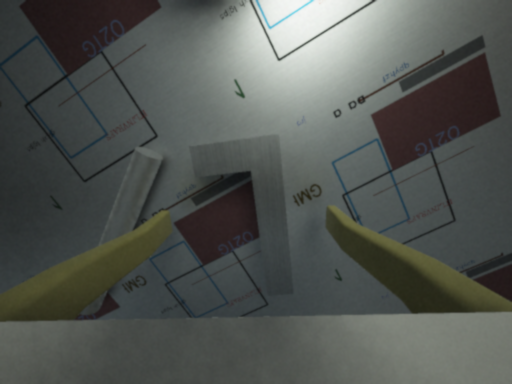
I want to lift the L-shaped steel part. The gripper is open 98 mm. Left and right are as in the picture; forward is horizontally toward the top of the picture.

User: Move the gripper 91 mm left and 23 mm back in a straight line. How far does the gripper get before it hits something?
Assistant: About 25 mm
